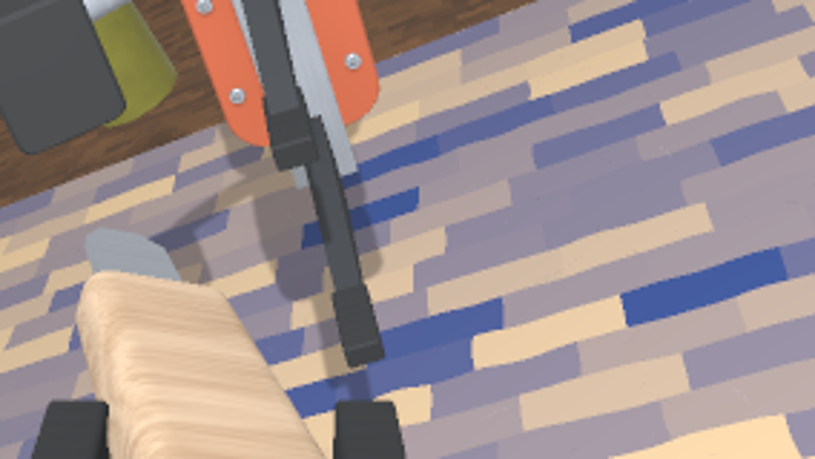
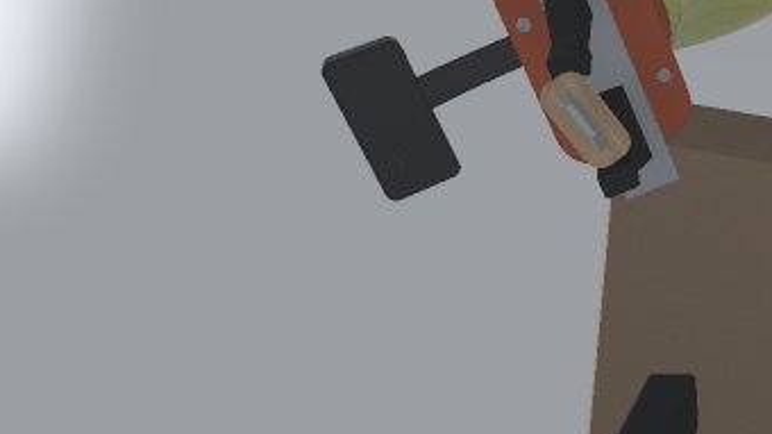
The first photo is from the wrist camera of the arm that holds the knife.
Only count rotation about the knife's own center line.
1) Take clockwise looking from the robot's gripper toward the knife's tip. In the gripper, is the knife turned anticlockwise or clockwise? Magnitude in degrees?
14.3° clockwise
